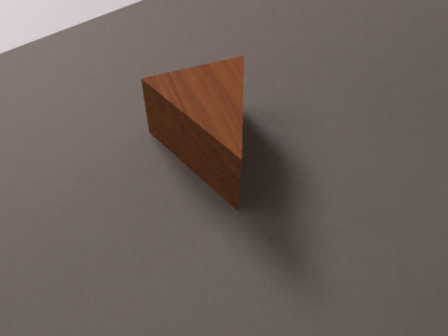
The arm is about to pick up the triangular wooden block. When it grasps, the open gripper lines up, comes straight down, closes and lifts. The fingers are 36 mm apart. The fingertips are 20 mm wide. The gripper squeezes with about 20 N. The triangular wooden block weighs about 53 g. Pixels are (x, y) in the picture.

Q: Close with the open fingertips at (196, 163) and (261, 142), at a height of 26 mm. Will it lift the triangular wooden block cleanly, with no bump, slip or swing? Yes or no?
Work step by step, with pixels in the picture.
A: Way in: clear.
The fingers overlap it by 17 mm from their tips.
Width at the pads: 23 mm
Once gripped, the pads press on it about 25° from head-on.
Weight: about 53 g
Center of mass: (208, 122), 27 mm horizontally from the middle of where it's gripped
The pads can hold that.
Answer: Yes
